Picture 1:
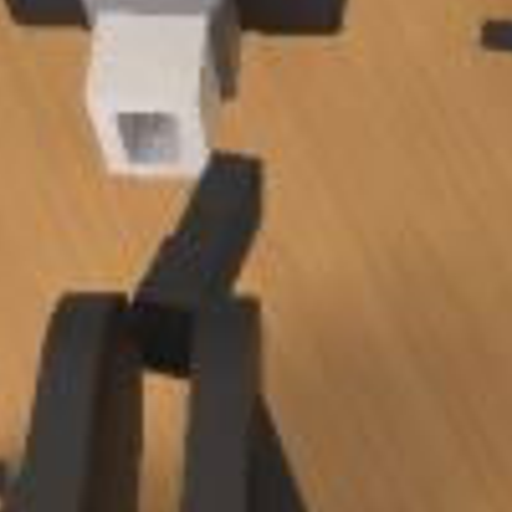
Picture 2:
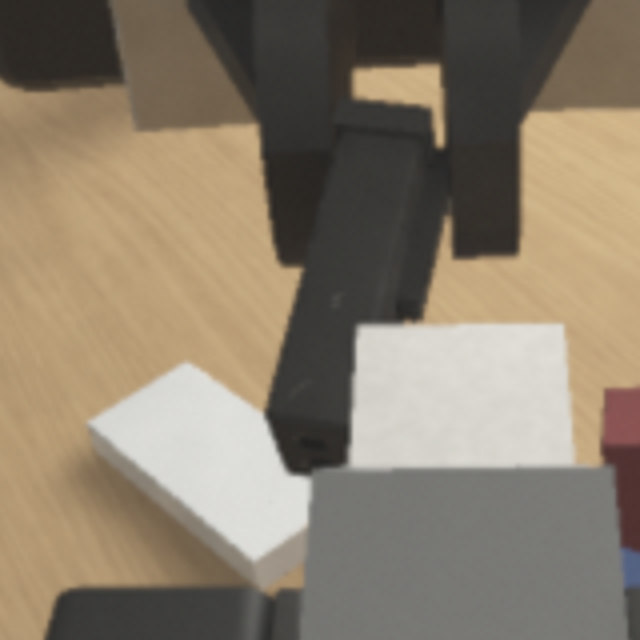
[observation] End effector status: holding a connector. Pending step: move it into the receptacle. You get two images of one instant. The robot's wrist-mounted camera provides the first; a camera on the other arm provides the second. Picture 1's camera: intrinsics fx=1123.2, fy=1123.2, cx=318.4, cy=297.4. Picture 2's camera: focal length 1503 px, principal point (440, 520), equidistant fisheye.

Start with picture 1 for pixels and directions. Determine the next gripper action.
Swing the connector's rear end 14.0° right and 15.8° farther from the camera, pivoting on its tip. Move the connector 9 mm left and 3 mm closer to the camera. Then guide it straight in.
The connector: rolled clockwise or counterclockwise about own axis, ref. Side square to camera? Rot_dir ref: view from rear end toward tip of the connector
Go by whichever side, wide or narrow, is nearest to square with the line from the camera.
Counterclockwise
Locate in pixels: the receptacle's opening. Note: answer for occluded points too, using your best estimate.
(151, 139)
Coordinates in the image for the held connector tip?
(239, 183)
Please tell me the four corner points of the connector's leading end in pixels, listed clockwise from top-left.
(213, 146), (264, 156), (264, 219), (215, 209)
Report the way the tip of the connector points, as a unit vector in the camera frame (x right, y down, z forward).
[0.24, -0.71, 0.66]
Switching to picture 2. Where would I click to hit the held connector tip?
(316, 453)
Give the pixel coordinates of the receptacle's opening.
(461, 416)
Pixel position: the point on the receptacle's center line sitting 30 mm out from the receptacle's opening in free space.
(457, 85)
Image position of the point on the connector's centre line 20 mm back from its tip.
(390, 156)
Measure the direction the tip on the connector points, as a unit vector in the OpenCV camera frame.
[-0.19, 0.92, -0.35]
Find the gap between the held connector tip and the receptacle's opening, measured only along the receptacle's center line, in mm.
2 mm
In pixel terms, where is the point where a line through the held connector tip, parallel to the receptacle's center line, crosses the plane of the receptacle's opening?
(314, 476)
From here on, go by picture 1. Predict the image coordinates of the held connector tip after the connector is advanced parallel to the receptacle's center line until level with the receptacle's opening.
(240, 169)
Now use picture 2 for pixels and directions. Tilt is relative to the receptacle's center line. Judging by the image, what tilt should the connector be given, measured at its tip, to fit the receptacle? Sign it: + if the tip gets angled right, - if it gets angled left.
9.9°
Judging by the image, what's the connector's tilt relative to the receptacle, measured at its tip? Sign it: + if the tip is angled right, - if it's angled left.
-9.9°
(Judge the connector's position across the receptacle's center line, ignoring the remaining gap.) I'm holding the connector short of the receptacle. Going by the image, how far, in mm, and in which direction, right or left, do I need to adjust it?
8 mm, right
